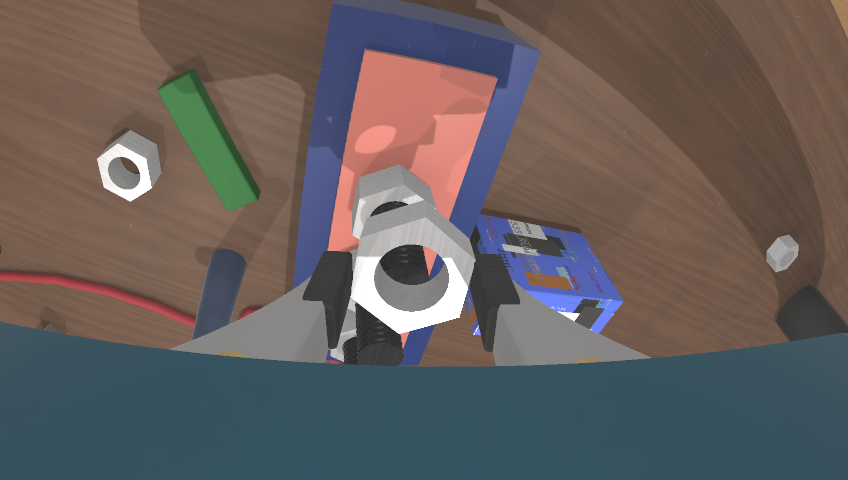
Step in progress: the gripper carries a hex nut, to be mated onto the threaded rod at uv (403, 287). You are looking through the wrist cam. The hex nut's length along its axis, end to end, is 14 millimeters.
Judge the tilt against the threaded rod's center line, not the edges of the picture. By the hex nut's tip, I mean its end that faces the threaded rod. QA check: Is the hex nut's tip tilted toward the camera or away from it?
The tip is tilted 18° away from the camera.
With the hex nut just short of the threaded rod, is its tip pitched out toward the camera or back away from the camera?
Back away from the camera
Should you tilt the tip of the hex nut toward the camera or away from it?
toward
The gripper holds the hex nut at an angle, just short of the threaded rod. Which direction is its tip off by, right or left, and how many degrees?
Right, 5 degrees
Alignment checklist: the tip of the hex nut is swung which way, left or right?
right
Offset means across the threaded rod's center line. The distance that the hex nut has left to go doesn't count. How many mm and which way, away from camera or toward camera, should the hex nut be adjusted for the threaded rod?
15.2 mm away from the camera.
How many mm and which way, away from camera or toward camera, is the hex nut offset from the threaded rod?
15.2 mm toward the camera.
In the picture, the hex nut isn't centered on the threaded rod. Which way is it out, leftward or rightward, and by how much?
Rightward, 3.7 mm
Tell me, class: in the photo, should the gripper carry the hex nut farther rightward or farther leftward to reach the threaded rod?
It should carry it farther leftward.
